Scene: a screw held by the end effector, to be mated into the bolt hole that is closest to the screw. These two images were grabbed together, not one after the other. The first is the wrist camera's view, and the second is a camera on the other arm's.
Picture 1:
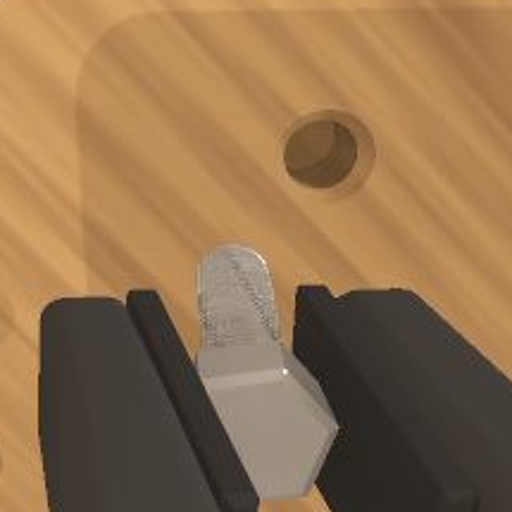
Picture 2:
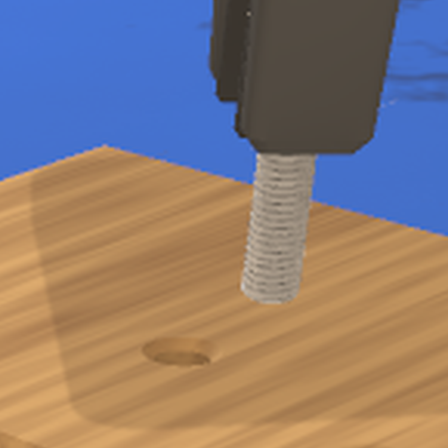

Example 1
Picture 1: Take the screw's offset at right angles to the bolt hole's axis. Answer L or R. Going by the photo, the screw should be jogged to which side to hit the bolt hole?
R

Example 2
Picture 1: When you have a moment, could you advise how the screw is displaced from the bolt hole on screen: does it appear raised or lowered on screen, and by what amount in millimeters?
Lowered, 6 mm

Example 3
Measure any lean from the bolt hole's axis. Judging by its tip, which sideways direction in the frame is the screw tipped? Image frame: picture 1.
Right

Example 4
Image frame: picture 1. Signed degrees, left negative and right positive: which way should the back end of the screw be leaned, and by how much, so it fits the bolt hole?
+10.7°

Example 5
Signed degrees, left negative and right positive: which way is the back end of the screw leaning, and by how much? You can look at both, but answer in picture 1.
-10.7°
